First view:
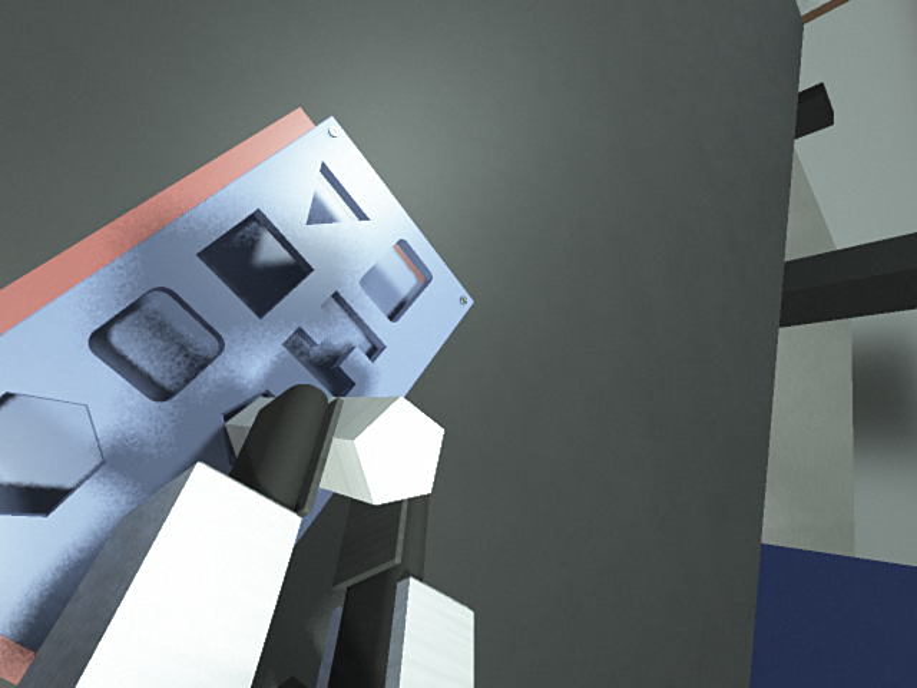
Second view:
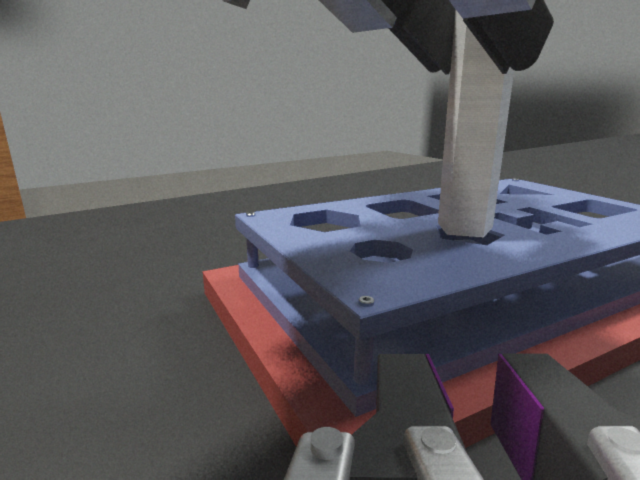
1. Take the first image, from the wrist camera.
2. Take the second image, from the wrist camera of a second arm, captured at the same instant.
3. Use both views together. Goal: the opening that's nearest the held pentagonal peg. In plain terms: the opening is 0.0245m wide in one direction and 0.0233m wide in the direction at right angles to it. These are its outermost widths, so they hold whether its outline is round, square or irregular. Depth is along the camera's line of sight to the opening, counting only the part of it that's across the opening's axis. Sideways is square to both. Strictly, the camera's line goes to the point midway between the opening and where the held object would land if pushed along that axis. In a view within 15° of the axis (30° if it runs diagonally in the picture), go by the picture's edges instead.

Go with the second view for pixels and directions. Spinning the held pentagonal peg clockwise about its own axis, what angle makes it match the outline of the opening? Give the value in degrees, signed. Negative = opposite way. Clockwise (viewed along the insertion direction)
9
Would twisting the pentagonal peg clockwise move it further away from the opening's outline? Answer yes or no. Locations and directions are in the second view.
No
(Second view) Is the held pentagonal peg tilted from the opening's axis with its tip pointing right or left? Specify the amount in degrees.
1 deg right
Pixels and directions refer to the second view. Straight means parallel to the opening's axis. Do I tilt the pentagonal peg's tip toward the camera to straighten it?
Yes.
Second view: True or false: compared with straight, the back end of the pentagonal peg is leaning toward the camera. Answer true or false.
true
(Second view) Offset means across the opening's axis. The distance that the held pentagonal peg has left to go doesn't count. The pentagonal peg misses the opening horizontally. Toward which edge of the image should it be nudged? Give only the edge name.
right
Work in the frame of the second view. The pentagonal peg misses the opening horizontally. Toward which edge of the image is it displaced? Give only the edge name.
left
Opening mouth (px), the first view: (261, 430)
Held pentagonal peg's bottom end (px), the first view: (259, 431)
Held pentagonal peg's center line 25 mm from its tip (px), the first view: (287, 435)
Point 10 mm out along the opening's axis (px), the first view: (272, 430)
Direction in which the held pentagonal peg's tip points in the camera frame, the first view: [-0.66, 0.10, 0.75]
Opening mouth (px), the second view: (467, 233)
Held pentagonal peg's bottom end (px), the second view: (464, 227)
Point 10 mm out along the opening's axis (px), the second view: (471, 208)
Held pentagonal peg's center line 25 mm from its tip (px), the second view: (471, 164)
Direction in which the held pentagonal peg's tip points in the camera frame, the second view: [0.03, 0.92, 0.38]
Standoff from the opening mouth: 2.1 mm
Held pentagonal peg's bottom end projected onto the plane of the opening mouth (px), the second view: (464, 232)
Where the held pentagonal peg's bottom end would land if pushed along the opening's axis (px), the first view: (256, 431)
